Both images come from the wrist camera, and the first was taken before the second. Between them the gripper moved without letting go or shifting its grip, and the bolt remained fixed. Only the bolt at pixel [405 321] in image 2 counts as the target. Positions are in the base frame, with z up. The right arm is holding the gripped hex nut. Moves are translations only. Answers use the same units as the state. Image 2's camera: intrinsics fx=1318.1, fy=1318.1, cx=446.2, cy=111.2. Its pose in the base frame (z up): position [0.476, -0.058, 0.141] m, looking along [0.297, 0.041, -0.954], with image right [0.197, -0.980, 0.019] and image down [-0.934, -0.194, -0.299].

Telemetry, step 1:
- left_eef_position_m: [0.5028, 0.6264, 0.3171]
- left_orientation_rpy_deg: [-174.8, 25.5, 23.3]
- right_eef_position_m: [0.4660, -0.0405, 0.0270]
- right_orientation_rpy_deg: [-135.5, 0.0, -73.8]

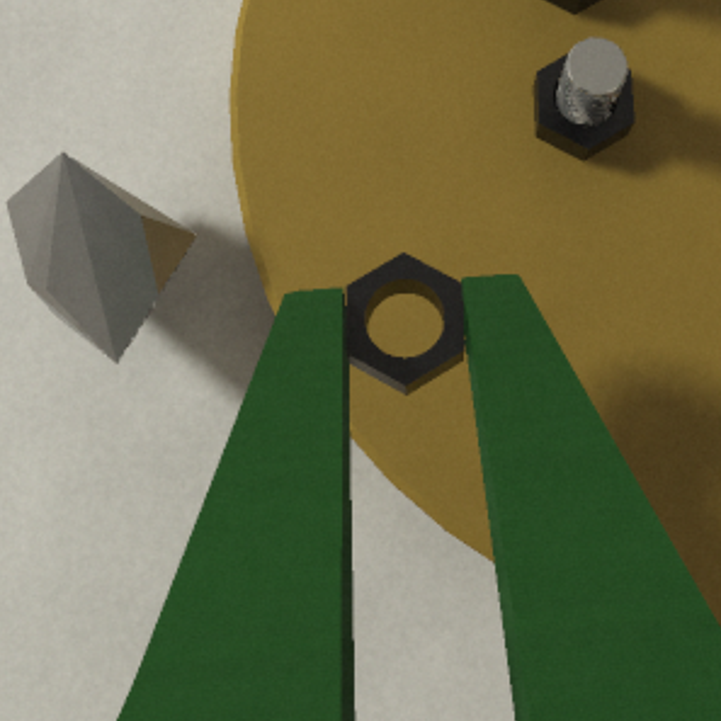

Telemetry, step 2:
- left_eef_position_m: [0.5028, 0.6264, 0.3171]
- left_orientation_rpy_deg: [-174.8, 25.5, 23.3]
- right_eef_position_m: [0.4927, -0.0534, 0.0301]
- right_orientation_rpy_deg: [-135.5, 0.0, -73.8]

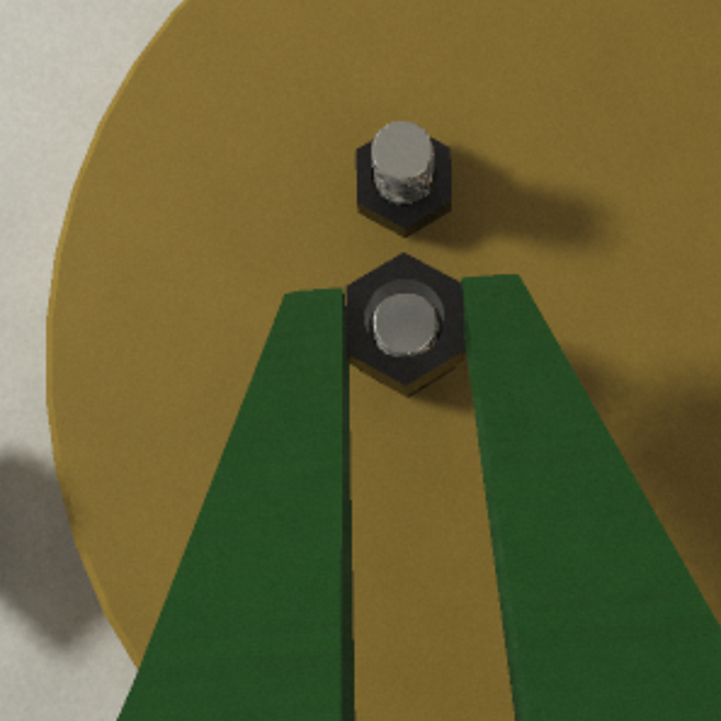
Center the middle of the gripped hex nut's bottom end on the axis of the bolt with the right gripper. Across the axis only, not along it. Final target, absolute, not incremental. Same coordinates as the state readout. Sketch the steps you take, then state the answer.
Now at [0.4927, -0.0534, 0.0301]
Move by [0.0017, 0.0005, 0.0000]
x: 0.4927 + 0.0017 = 0.4944
y: -0.0534 + 0.0005 = -0.0529
z: 0.0301 + 0.0000 = 0.0301
=> [0.4944, -0.0529, 0.0301]
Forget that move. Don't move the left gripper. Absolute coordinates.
[0.5028, 0.6264, 0.3171]
